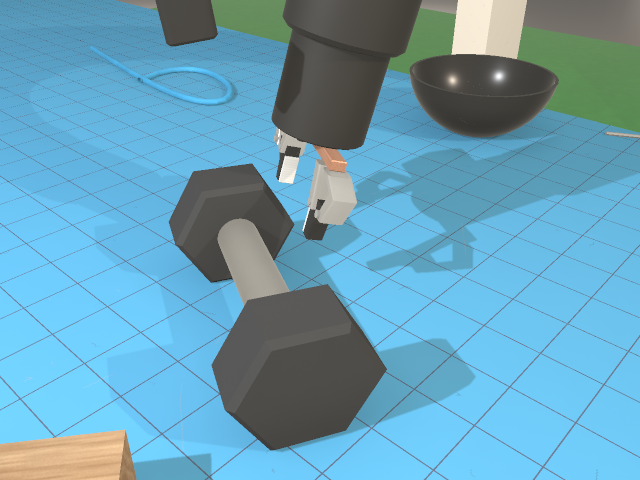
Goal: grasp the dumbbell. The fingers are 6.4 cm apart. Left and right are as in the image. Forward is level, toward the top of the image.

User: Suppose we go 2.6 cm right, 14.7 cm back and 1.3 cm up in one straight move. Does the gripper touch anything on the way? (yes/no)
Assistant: yes
